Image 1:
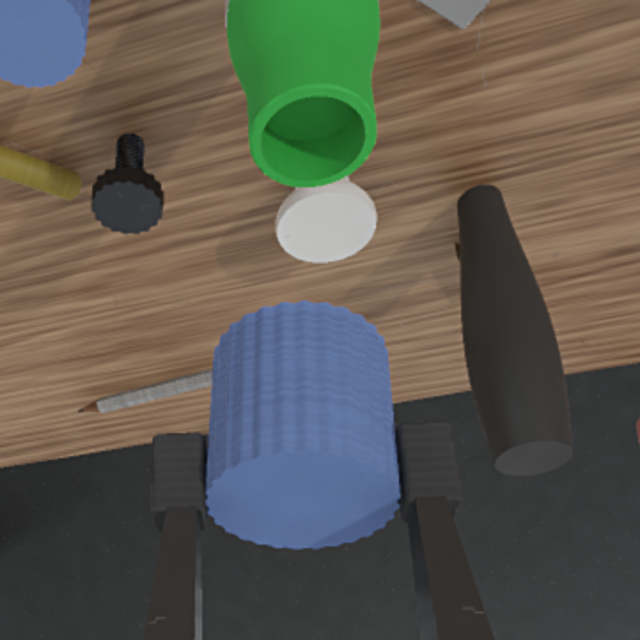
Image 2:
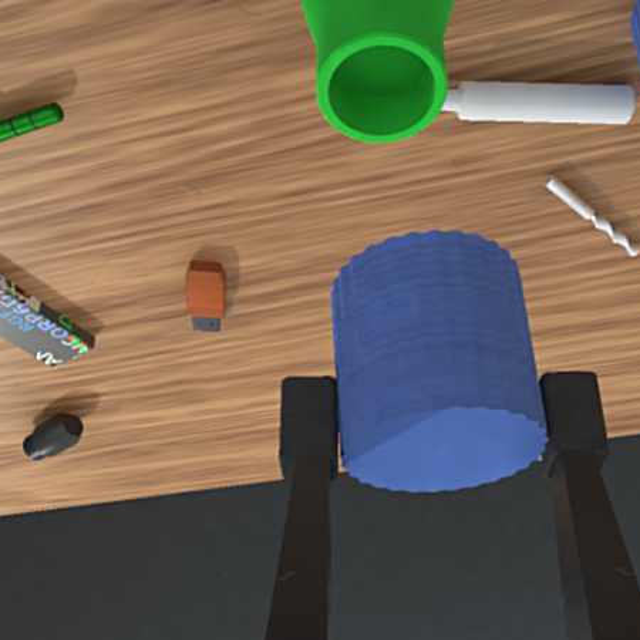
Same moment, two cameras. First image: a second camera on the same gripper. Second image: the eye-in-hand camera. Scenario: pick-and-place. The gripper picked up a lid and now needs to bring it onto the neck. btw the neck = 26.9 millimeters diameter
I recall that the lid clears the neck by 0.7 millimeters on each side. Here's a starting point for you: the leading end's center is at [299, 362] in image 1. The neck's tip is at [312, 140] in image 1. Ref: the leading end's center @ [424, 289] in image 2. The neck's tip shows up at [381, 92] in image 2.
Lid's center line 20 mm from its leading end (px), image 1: [300, 451]
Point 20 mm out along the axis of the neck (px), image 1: [319, 211]
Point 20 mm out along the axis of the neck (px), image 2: [384, 161]
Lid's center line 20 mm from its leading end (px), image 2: [436, 393]
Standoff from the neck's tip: 5.42 cm
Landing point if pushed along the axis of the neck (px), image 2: [410, 80]
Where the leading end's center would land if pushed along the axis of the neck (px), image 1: [285, 153]
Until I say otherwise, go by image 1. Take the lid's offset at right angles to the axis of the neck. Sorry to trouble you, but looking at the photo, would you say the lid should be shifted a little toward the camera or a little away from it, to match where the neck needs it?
toward
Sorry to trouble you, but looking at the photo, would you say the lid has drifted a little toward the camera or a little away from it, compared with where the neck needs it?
away
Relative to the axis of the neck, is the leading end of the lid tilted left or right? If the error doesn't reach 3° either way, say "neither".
neither
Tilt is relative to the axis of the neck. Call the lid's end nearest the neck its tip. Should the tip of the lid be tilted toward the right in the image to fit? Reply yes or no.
no
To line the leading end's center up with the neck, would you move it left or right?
Right
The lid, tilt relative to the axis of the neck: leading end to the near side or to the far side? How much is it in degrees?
Far side, 6°
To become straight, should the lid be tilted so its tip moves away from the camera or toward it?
It should be tilted so its tip moves toward the camera.
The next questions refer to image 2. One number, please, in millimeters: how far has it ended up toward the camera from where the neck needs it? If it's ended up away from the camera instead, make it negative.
+2.4 mm
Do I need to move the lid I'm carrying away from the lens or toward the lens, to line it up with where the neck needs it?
I need to move it away from the lens.
